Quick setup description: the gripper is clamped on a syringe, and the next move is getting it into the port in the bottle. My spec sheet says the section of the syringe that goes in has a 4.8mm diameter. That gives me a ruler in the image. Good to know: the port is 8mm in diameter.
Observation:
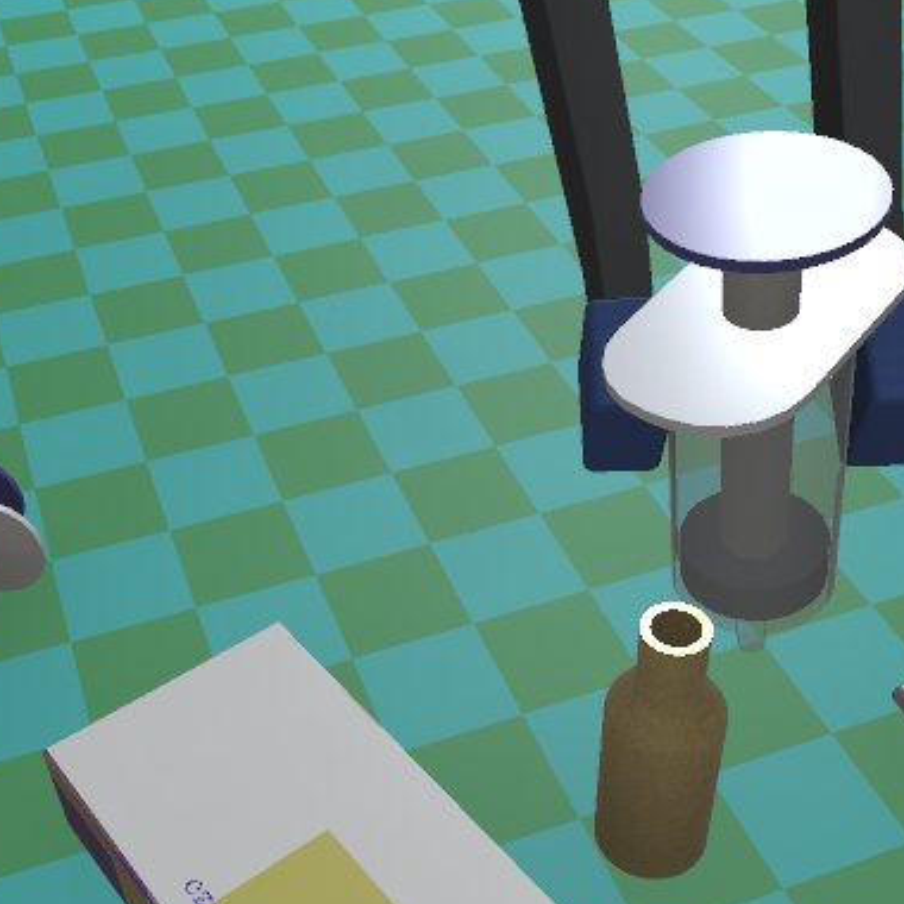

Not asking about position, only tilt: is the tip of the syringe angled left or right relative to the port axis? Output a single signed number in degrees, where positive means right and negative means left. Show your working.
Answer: Tip at (750, 643)
50 mm back along its center line: (759, 367)
If it were straight, that would be at (803, 357)
The difference has a component of 42.7 px left
At about 8.57 px/mm, that's 42.7 / 8.57 = 5.0 mm
Its upper end leans asin(5.0 / 50) = 6° that way, so its tip points right
=> 6

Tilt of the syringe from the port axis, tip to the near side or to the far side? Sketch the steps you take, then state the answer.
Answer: If it were straight, the syringe would be seen about 44° from end-on
It's seen about 41° from end-on
Its upper end leans 44 - 41 = 3° to the near side, so its tip points to the far side
=> Far side

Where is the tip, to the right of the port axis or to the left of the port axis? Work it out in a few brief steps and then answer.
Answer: Tip at (750, 643), port at (676, 628)
Gap along the axis ≈ 3.2 mm
Pushed straight in, it lands at (747, 658)
Its miss has a component of 75.2 px right
Scale that way ≈ 6.88 px/mm
Offset = 75.2 / 6.88 = 10.9 mm
=> Right

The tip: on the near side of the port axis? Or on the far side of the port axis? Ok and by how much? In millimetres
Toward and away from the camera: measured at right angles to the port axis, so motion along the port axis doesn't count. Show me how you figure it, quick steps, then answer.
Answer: Tip at (750, 643), port at (676, 628)
Gap along the axis ≈ 3.2 mm
Pushed straight in, it lands at (747, 658)
Its miss has a component of 18.0 px to the near side
Scale that way ≈ 4.88 px/mm
Offset = 18.0 / 4.88 = 3.7 mm
=> Near side, 3.7 mm

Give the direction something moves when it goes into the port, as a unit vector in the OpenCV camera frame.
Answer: [0.02, 0.73, 0.68]

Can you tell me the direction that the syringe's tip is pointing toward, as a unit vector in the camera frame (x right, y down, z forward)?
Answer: [0.13, 0.71, 0.69]

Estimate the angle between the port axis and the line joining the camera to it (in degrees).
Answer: 44°

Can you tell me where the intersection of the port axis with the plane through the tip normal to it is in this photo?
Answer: (678, 613)
